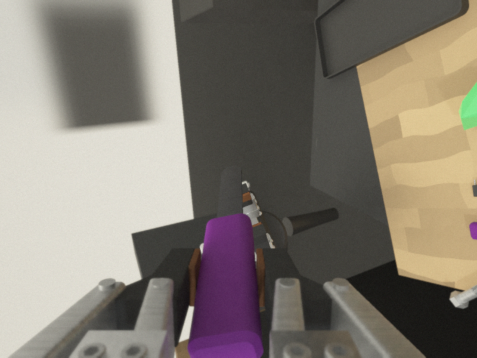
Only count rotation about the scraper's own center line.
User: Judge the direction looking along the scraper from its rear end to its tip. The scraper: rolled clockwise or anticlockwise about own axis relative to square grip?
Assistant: Anticlockwise
